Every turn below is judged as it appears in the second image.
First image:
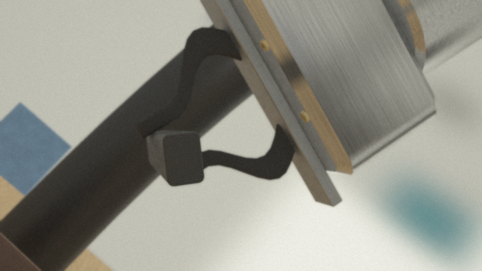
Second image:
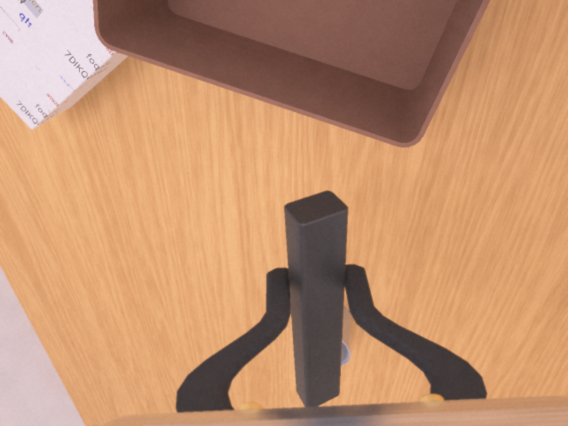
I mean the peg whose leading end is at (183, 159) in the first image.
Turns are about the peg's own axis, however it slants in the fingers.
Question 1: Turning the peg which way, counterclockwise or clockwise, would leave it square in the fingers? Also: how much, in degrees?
Clockwise, 24 deg
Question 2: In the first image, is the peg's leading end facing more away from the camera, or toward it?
Toward
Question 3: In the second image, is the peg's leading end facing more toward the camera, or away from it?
Away
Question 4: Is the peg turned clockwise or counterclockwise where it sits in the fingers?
Counterclockwise
